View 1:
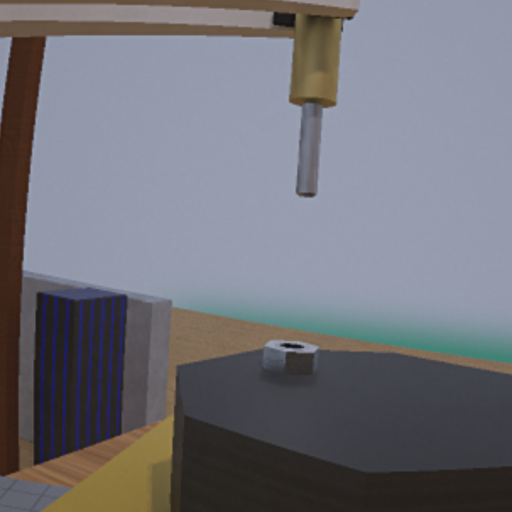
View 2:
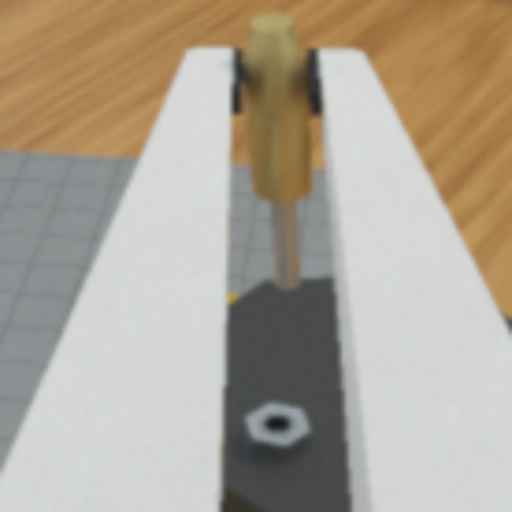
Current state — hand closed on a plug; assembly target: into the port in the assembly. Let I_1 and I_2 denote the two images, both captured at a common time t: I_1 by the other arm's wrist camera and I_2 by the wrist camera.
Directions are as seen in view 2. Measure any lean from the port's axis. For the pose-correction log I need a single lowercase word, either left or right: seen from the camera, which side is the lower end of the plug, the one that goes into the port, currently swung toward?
right

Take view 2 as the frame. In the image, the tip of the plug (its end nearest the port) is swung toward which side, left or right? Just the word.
right

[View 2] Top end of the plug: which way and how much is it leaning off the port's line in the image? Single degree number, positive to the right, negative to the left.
-4°
